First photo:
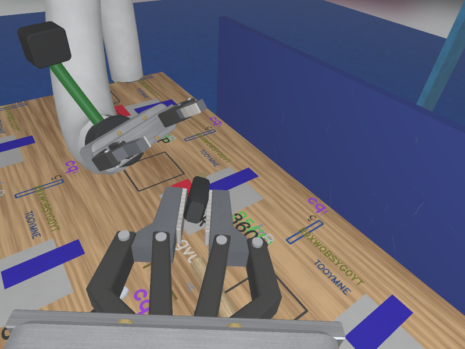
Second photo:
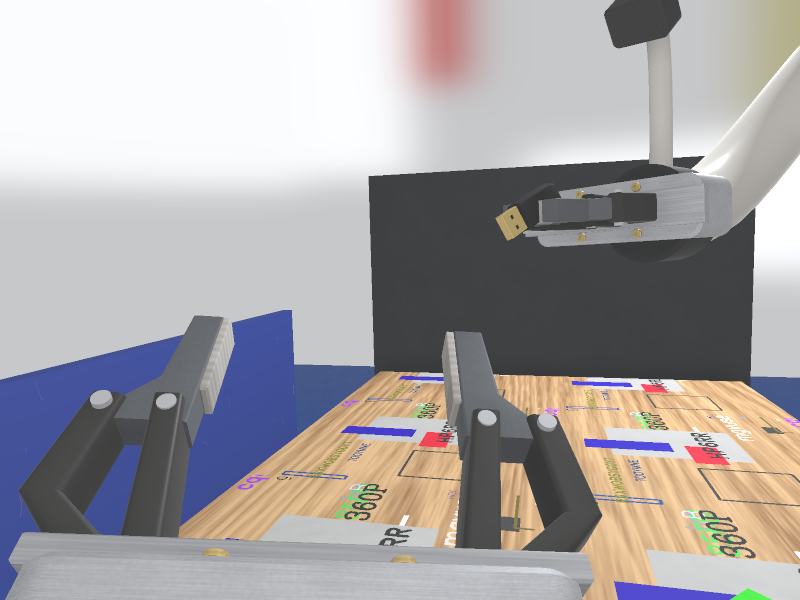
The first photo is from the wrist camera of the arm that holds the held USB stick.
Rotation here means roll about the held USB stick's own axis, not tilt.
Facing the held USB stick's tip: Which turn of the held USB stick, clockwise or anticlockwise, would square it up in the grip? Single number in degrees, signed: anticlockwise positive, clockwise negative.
-13.5
